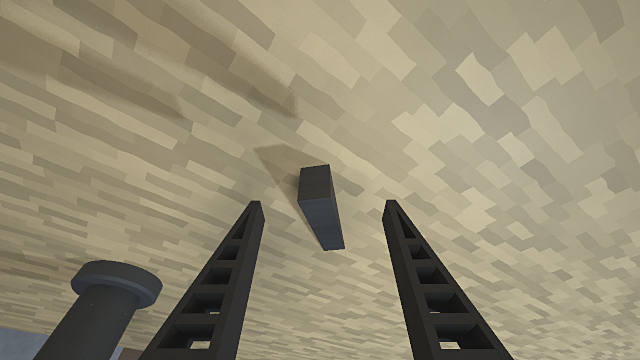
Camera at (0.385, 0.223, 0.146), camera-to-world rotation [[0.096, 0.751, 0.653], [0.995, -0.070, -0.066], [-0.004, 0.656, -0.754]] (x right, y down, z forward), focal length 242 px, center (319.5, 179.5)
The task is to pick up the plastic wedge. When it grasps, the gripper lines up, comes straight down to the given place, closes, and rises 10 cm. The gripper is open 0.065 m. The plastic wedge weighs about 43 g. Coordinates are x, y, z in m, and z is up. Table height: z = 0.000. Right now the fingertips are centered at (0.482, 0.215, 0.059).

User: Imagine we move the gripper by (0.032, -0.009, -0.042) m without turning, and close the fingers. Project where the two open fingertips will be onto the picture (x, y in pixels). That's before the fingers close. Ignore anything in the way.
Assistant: (272, 198) and (358, 197)

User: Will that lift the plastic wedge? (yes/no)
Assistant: yes
